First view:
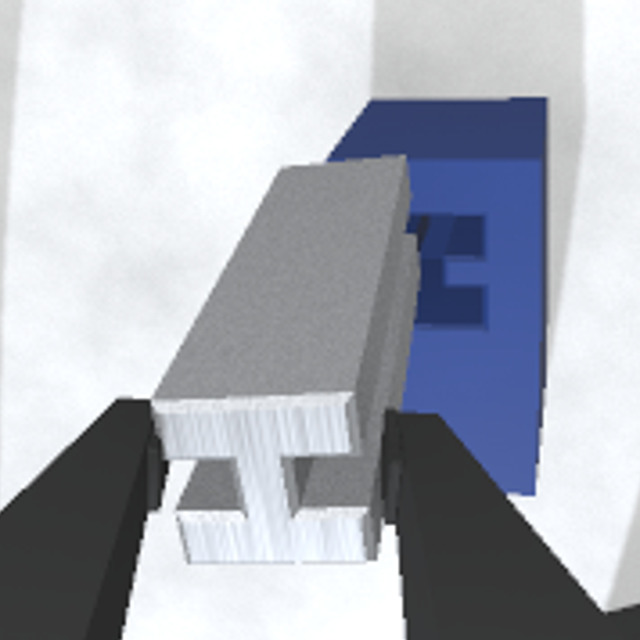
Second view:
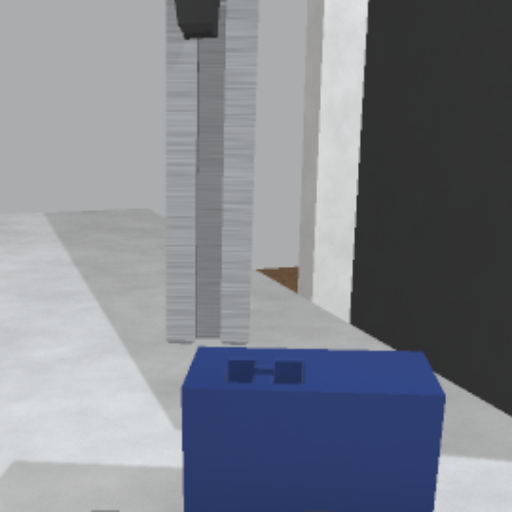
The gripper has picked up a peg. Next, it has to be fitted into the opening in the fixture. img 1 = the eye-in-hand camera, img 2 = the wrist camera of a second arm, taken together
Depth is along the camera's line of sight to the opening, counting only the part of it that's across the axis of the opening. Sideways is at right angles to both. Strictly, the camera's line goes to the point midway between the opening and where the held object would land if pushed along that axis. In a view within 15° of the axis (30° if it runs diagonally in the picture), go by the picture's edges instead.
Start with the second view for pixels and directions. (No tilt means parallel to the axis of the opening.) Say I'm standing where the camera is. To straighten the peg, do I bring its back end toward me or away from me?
Toward
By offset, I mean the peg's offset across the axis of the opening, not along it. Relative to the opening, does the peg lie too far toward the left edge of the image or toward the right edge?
It lies too far toward the left edge.
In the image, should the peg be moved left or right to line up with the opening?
Right
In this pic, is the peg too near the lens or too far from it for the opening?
Too near
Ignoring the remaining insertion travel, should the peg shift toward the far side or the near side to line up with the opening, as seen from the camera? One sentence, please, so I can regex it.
It should shift toward the far side.
